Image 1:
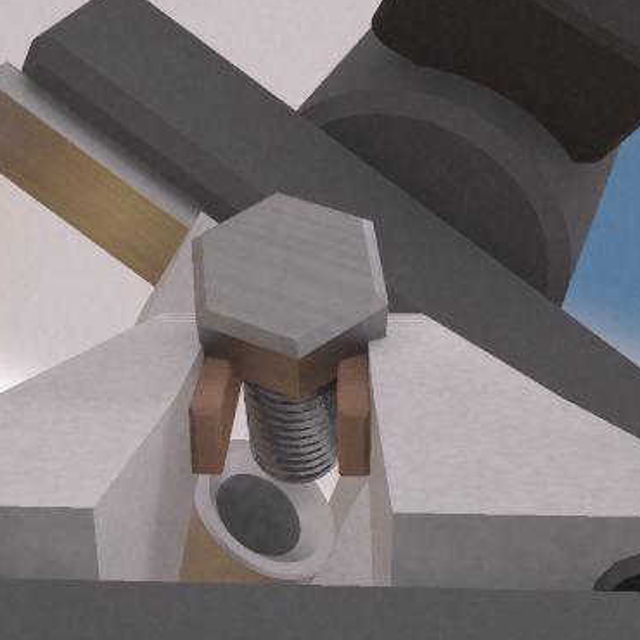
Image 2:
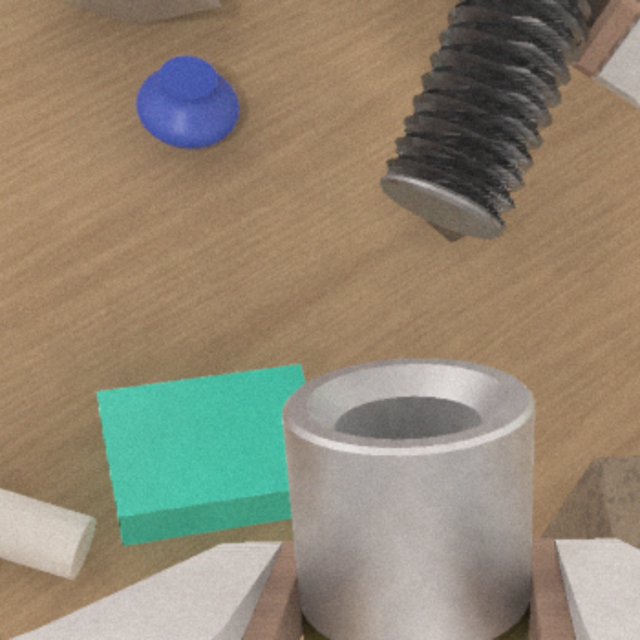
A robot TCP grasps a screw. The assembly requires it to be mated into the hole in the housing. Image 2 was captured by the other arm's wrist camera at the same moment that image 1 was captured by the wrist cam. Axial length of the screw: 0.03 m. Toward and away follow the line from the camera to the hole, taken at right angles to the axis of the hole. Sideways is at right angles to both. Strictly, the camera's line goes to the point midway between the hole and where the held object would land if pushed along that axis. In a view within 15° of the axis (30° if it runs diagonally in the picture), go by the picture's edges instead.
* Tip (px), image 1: (296, 444)
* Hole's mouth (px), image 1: (267, 504)
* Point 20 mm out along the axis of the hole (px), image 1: (362, 399)
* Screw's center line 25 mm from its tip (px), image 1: (288, 298)
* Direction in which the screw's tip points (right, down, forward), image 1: [0.06, 0.58, 0.81]
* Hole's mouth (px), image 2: (407, 398)
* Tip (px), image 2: (439, 212)
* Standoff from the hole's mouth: 12.9 mm
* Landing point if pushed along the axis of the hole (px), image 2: (442, 380)
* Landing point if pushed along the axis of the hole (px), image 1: (238, 511)
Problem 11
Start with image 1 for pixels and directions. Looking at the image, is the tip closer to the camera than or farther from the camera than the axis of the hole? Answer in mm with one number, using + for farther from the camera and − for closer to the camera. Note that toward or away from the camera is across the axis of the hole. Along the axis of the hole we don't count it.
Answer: -4.0
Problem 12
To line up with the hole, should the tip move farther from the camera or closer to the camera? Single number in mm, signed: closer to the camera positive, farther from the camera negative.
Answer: -4.0
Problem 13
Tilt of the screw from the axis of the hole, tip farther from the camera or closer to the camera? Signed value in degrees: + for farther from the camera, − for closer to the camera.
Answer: 28
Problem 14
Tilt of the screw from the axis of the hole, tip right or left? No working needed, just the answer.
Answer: Right
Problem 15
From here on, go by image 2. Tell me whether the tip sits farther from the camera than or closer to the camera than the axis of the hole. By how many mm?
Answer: Farther, 3.6 mm
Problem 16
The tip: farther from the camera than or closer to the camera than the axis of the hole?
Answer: Farther
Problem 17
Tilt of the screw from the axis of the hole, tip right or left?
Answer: Left
